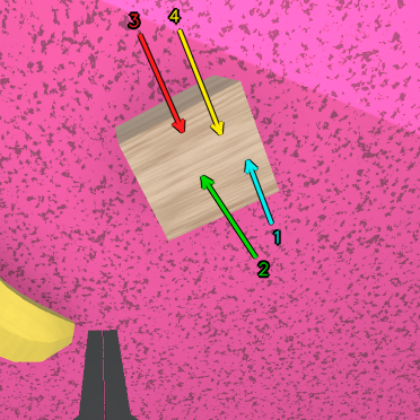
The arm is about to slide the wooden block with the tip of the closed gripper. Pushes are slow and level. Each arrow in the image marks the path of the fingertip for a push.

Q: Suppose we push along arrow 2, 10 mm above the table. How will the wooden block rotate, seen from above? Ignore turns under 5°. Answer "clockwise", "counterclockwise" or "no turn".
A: no turn
